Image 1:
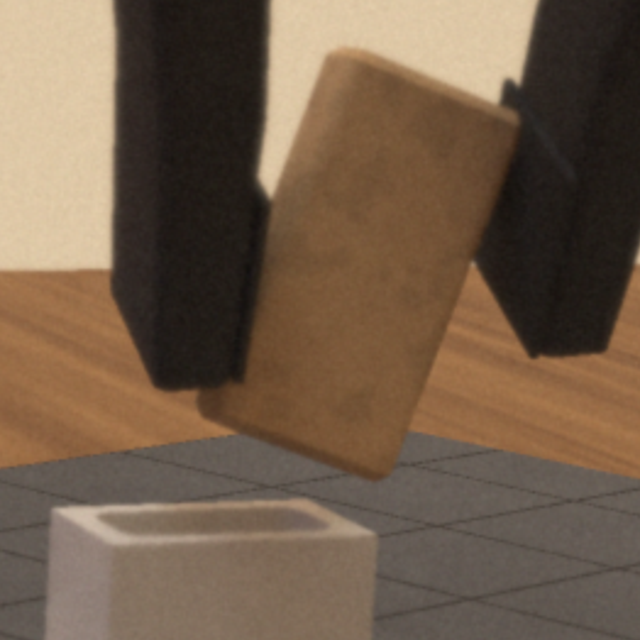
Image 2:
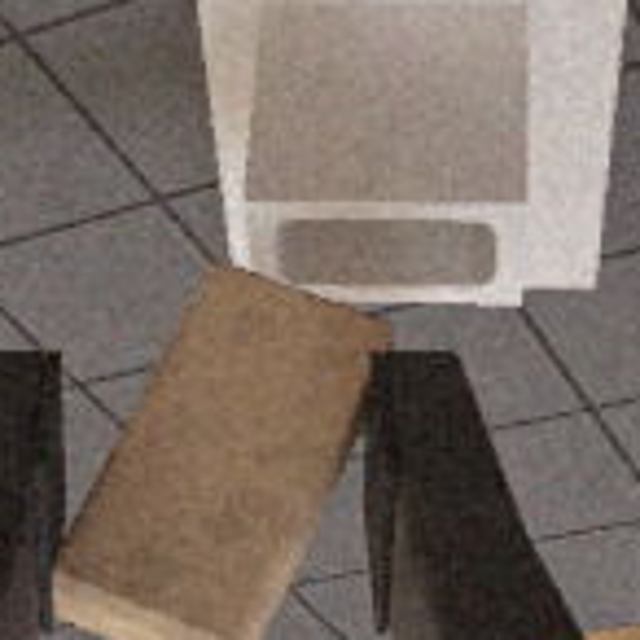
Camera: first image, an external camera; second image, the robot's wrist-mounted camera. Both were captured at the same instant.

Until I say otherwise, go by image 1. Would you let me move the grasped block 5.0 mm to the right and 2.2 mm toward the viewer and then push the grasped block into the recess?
Not yet. That move goes the wrong way. Swing the grasped block's back end 17.5 deg to the left and 9.4 deg toward the viewer, pivoting on its tip. Twist it 4.9 deg anticlockwise, as seen from its back end. Move the grasped block 5.0 mm to the left and 2.2 mm toward the viewer. Then slide it straight in.
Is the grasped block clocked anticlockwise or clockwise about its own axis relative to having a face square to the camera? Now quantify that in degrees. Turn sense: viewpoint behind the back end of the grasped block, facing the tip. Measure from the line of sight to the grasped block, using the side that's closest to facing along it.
21.7 deg anticlockwise
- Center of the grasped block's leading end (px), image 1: (288, 450)
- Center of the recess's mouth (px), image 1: (213, 521)
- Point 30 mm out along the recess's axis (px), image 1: (236, 99)
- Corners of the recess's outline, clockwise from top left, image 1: (86, 512), (293, 505), (340, 529), (128, 537)
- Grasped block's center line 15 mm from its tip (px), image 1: (363, 253)
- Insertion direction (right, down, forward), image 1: [-0.05, 0.98, 0.20]
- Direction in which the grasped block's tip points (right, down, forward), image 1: [-0.35, 0.93, 0.05]
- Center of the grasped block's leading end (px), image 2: (306, 308)
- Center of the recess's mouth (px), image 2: (385, 253)
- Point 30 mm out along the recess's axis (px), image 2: (367, 621)
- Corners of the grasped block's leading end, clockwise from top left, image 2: (227, 261), (388, 321), (385, 354), (227, 295)
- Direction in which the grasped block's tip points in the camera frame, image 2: [0.41, -0.79, 0.45]
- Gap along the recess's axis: 5.0 mm
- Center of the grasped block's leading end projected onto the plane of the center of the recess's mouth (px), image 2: (310, 252)
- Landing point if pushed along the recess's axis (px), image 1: (284, 519)
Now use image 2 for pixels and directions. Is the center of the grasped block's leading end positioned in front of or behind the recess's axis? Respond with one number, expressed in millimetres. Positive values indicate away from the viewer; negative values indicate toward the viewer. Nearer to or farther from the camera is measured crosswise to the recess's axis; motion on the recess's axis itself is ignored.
+0.4
